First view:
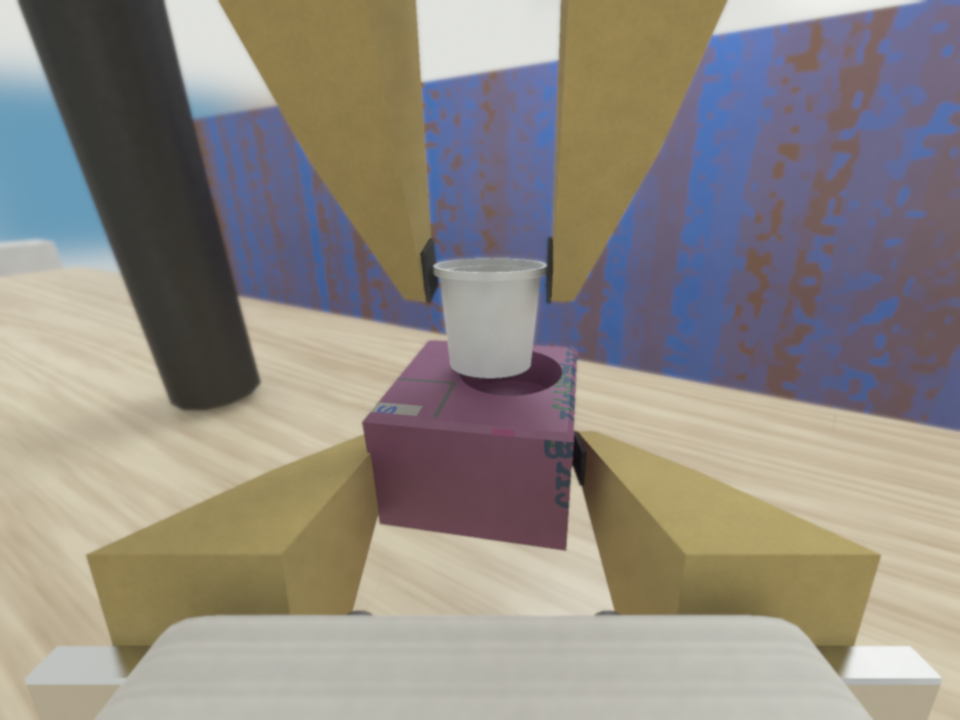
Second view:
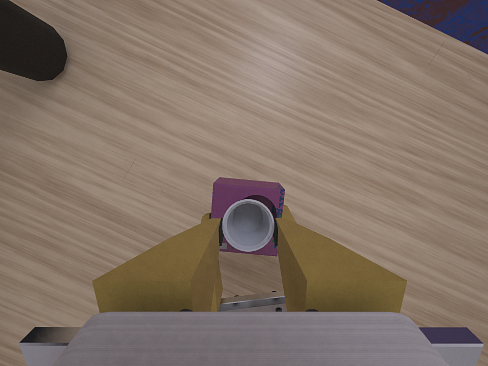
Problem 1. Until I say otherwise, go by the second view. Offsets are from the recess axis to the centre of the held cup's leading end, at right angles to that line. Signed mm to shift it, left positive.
-6 mm
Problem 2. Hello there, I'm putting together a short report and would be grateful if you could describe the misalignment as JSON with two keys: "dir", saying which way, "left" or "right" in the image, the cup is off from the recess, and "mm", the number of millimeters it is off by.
{"dir": "left", "mm": 6}
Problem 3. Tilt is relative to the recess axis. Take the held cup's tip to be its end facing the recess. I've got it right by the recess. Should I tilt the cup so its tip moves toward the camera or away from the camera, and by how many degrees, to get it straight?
Tip toward the camera, 6°
